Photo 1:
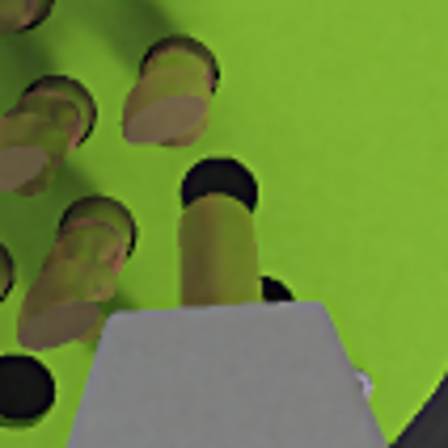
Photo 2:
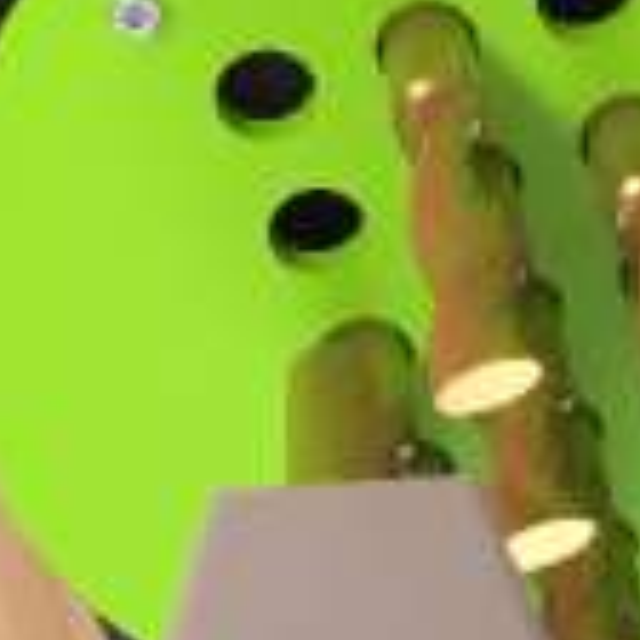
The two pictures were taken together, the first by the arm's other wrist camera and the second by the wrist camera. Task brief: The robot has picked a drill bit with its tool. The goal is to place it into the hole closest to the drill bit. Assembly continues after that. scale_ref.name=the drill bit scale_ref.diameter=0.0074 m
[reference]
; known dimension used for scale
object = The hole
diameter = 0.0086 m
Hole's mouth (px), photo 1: (219, 194)
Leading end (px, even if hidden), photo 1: (216, 227)
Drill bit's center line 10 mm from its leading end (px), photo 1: (219, 267)
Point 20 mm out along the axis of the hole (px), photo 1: (218, 222)
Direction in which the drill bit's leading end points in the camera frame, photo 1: [-0.05, -0.31, 0.95]
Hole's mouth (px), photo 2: (317, 231)
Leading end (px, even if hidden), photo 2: (332, 382)
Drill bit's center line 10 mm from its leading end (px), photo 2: (334, 432)
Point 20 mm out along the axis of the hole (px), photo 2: (328, 362)
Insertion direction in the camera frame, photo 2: [-0.08, -0.51, 0.86]
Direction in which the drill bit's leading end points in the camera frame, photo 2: [-0.05, -0.31, 0.95]
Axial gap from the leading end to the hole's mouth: 22.8 mm
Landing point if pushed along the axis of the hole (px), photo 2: (319, 231)
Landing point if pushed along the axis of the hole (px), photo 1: (217, 194)
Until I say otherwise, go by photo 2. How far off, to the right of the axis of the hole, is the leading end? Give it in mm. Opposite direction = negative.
+0.1
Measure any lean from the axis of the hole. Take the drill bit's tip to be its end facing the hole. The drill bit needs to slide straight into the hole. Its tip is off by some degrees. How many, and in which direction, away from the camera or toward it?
13 degrees, away from the camera.
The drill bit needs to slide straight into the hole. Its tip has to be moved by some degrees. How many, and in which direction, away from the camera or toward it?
13 degrees, toward the camera.
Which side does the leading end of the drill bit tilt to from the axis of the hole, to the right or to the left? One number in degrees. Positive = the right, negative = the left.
+1
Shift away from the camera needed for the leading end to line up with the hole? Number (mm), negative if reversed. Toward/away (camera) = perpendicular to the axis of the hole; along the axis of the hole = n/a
0.0
